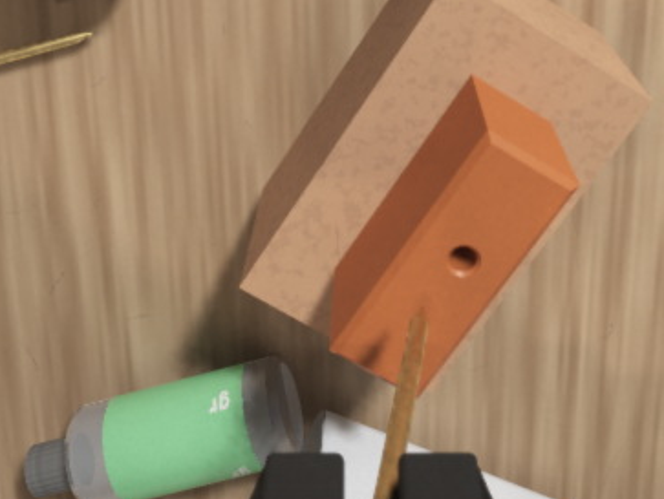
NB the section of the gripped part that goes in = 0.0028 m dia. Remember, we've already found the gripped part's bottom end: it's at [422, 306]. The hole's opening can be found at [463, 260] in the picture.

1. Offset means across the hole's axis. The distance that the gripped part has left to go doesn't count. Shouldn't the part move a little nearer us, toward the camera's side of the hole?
Yes
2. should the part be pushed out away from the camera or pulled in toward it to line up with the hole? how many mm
pulled in toward the camera, 1.2 mm
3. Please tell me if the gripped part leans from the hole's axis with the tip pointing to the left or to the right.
Right
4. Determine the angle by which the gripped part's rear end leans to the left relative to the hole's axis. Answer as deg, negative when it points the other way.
9
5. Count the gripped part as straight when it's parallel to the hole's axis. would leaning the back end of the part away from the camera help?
yes
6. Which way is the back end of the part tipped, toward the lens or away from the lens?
Toward the lens
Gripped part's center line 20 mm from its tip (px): [406, 389]
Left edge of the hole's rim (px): [449, 262]
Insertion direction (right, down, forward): [0.00, -0.27, 0.96]
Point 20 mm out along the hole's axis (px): [476, 336]
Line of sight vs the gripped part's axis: 32 degrees
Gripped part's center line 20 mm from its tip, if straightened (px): [430, 393]
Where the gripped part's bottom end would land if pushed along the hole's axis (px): [419, 273]
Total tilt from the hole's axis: 9 degrees
